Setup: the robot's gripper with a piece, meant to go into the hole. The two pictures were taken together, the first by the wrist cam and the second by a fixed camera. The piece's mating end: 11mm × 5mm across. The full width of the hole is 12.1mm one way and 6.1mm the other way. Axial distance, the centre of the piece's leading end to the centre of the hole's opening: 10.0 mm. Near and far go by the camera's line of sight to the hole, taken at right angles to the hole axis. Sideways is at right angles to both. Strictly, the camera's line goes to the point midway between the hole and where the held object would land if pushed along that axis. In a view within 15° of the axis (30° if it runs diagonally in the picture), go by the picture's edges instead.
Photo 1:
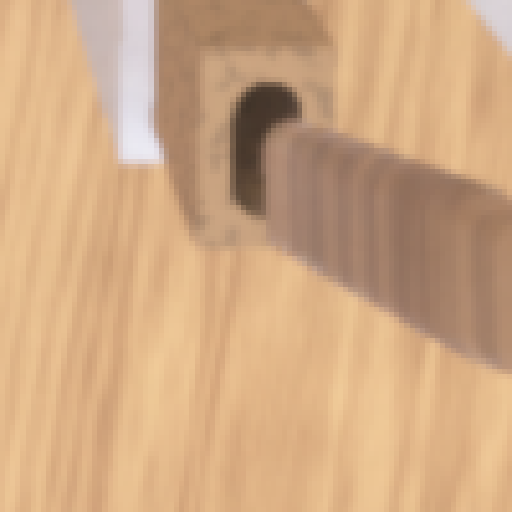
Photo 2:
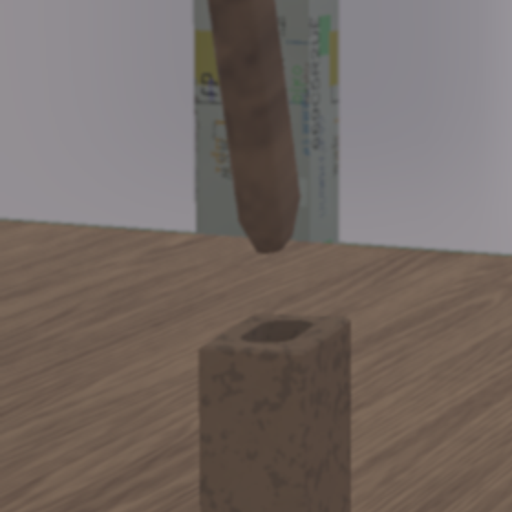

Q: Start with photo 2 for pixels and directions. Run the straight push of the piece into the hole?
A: Not yet. Swing the piece's tail end 7° right and 10° farther from the camera, pivoting on its leading end. Then slide it straight in.
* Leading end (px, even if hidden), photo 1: (286, 183)
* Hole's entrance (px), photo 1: (266, 150)
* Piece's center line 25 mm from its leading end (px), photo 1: (354, 214)
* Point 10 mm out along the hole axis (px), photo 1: (283, 184)
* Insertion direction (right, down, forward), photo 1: [-0.06, -0.15, 0.99]
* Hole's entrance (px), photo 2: (277, 331)
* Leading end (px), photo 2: (274, 242)
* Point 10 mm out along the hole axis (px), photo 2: (277, 243)
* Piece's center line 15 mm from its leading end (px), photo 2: (257, 114)
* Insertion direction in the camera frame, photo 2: [-0.03, 0.99, 0.14]
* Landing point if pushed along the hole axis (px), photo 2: (274, 331)
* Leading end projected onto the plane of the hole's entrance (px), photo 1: (269, 149)
